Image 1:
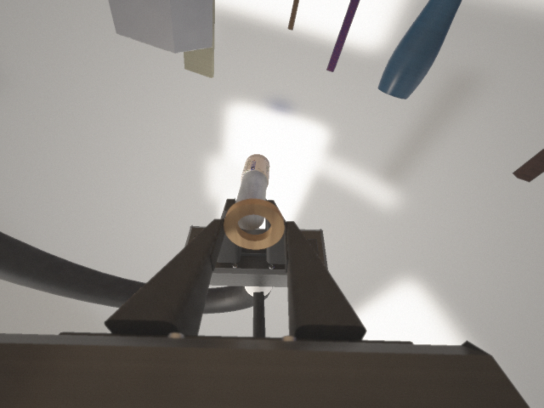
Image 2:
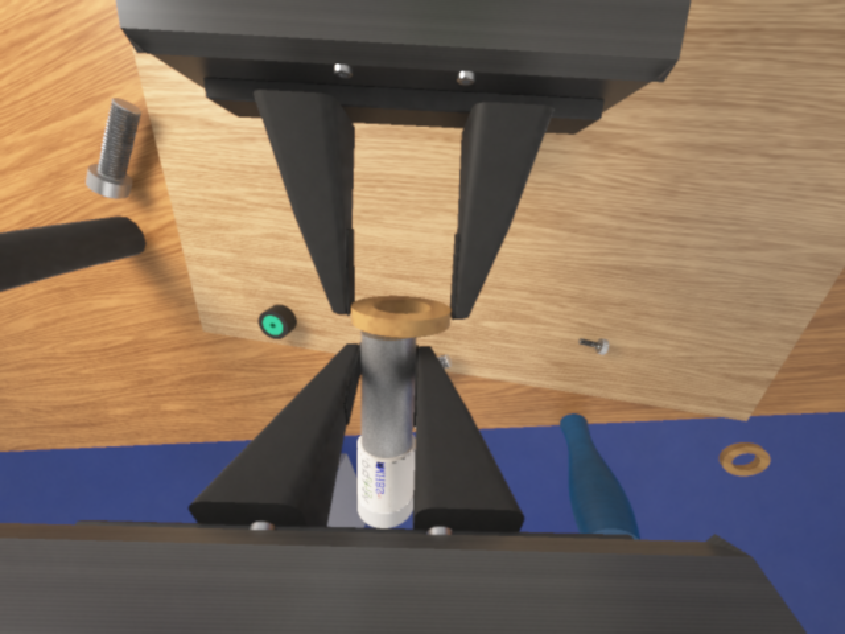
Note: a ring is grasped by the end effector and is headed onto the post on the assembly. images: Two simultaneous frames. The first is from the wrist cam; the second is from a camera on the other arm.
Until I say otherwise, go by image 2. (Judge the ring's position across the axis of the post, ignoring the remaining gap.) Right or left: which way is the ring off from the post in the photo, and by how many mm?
Right, 5 mm
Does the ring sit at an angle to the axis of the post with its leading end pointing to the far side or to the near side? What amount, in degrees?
0 deg
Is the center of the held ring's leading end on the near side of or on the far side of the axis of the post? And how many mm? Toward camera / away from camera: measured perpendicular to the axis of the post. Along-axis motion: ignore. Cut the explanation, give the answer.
0 mm
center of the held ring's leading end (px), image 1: x=254, y=222
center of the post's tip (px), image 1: x=248, y=217
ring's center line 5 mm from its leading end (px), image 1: x=254, y=227
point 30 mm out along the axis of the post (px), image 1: x=242, y=252
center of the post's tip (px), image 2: x=389, y=331
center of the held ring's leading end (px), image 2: x=401, y=321
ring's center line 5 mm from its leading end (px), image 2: x=401, y=309
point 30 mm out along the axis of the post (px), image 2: x=390, y=254
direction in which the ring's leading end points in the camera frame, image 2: [-0.06, 0.96, 0.26]
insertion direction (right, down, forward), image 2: [-0.04, 0.97, 0.25]
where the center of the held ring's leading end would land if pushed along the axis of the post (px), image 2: x=401, y=331
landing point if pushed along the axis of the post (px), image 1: x=255, y=218
